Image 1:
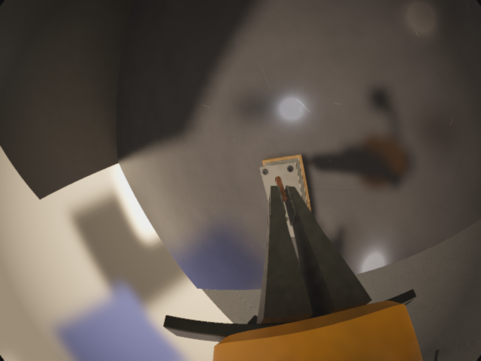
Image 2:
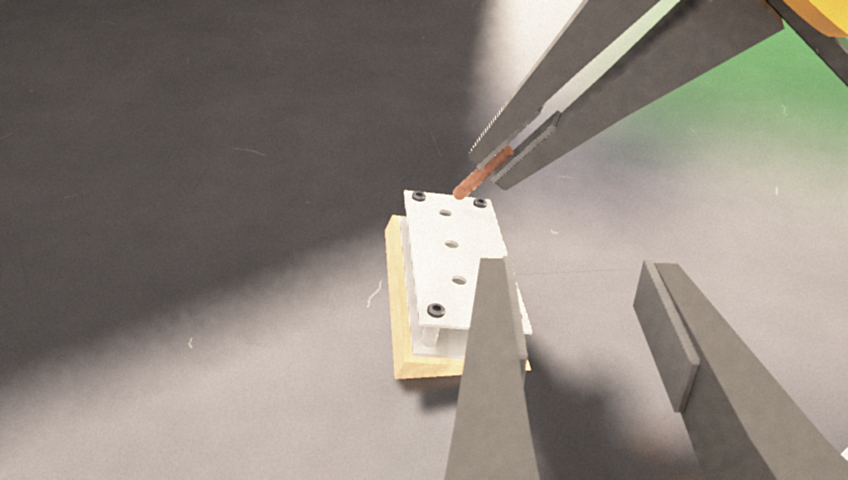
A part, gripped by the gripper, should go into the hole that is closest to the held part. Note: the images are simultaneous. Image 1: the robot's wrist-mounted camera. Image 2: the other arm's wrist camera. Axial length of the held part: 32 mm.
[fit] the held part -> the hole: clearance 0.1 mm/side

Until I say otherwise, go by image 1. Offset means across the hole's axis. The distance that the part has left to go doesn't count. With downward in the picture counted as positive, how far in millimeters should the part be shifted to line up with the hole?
+4.9 mm
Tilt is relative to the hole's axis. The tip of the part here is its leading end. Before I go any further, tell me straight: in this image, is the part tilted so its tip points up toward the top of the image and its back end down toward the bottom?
Yes
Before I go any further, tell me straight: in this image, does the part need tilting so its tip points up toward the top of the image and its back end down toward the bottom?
No
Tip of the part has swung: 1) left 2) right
1
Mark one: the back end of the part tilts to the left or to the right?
right
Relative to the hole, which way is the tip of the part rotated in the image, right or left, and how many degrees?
Left, 29 degrees
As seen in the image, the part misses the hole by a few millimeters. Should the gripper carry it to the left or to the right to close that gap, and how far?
To the left, 2.3 mm
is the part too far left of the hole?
no
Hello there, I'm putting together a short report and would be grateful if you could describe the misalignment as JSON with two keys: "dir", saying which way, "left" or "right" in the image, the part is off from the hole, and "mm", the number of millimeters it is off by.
{"dir": "right", "mm": 2.3}
